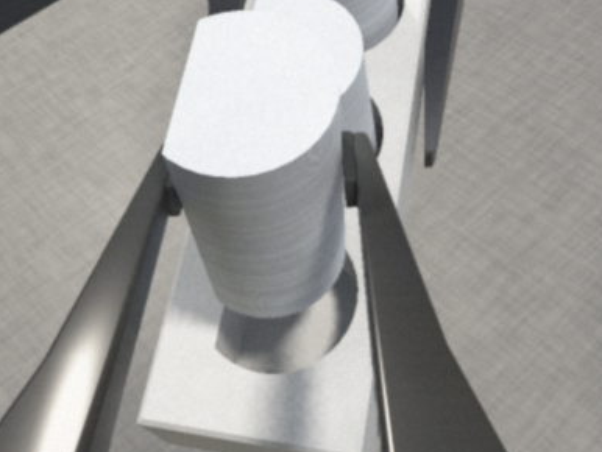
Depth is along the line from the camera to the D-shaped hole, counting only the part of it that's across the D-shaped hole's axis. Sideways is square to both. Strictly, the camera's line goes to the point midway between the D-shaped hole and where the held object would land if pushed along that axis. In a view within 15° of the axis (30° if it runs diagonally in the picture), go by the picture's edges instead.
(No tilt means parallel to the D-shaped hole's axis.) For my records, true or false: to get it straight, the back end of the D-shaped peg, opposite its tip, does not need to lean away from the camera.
True
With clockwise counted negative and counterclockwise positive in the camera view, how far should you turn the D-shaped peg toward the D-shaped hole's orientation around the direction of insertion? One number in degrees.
-2°
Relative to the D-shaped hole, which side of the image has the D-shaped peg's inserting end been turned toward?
Left
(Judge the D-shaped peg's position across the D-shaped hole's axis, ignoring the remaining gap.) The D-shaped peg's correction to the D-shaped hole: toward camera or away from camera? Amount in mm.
Toward camera, 4.9 mm.
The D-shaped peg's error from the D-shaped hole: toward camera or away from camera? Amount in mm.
Away from camera, 4.9 mm.
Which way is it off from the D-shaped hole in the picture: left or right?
Right
